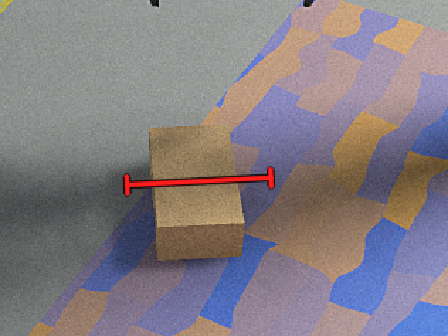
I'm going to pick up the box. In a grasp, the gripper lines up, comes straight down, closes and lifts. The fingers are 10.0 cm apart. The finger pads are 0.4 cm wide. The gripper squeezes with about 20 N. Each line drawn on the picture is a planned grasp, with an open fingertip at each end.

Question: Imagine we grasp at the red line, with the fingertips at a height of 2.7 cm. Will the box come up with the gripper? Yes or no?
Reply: Yes
